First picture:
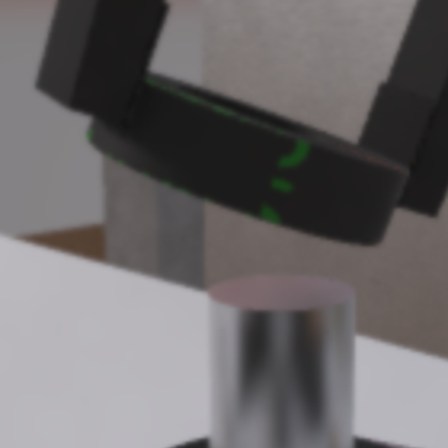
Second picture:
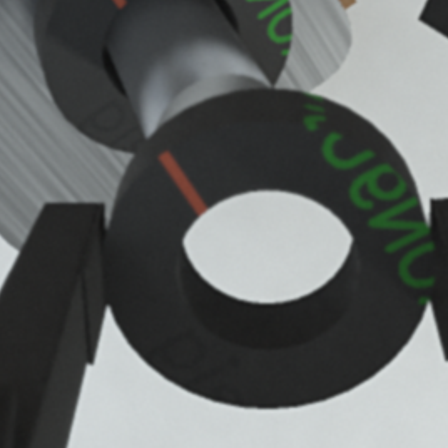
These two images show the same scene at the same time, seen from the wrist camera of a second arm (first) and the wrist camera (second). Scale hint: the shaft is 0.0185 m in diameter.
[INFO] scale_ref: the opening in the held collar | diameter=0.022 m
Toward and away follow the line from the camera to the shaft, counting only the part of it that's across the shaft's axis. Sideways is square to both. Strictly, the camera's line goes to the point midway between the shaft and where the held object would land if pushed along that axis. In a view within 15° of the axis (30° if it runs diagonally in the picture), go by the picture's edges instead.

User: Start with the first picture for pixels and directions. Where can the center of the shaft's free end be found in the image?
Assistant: (281, 291)
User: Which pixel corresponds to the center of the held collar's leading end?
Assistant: (234, 188)
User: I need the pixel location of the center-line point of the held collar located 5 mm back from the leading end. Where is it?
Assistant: (247, 151)
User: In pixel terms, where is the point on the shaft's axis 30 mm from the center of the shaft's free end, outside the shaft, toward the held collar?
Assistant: (279, 49)
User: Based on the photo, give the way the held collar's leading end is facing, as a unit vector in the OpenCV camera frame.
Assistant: [-0.34, 0.93, 0.15]
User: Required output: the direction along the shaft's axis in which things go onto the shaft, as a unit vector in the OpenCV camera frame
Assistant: [0.01, 0.98, 0.19]
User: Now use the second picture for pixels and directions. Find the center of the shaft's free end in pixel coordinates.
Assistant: (220, 134)
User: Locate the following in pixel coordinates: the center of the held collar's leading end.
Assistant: (267, 229)
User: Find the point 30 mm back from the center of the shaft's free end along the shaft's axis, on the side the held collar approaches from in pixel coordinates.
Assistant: (299, 278)
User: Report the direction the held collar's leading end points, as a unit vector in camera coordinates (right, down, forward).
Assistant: [0.00, -0.32, 0.95]
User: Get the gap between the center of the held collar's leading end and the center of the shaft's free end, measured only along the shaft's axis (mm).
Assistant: 12.3 mm
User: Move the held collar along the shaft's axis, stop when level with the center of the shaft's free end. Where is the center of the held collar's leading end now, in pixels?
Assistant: (238, 175)
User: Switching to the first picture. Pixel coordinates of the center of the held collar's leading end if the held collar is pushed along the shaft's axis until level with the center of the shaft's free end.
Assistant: (235, 282)
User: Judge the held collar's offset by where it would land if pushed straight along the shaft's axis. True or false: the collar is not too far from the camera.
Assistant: False
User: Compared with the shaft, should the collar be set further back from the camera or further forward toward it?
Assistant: Further forward
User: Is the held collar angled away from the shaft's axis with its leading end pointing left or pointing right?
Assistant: left
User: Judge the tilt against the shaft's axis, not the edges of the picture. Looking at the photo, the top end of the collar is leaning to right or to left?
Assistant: right
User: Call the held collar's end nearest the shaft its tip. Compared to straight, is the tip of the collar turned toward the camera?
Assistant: Yes
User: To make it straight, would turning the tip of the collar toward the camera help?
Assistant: No
